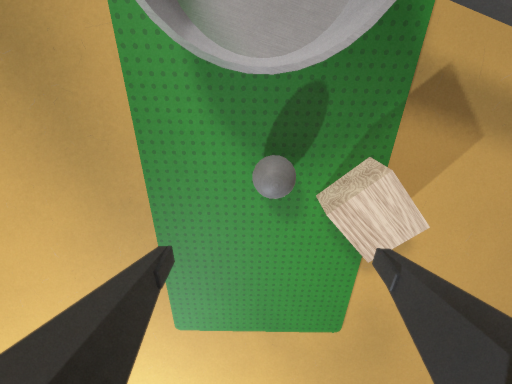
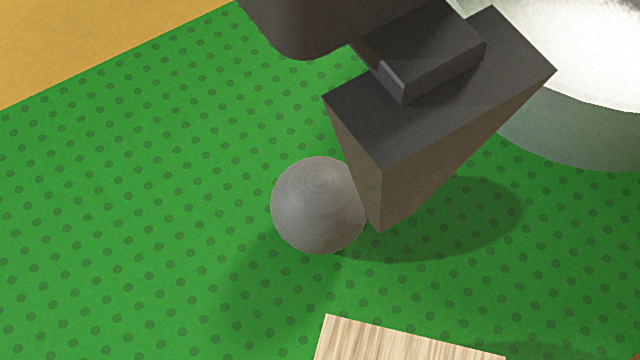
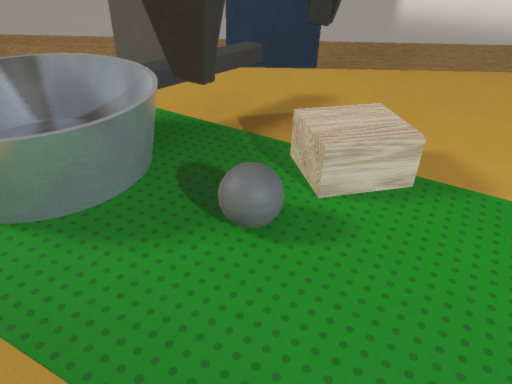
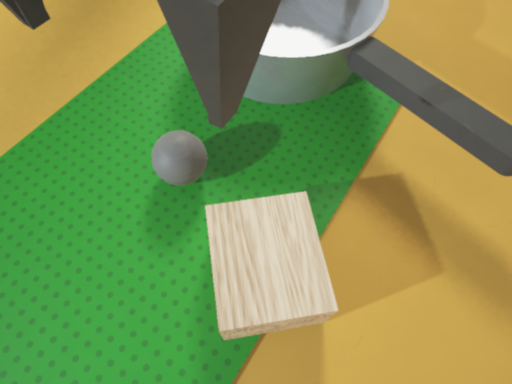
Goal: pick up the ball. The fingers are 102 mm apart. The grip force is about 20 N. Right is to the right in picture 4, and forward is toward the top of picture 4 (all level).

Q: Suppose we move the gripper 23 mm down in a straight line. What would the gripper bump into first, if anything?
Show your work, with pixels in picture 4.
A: Path of the gripper's tip: (122, 66) to (136, 102)
Height above the table: 98 mm to 75 mm
Nothing is in the way.
Answer: Nothing
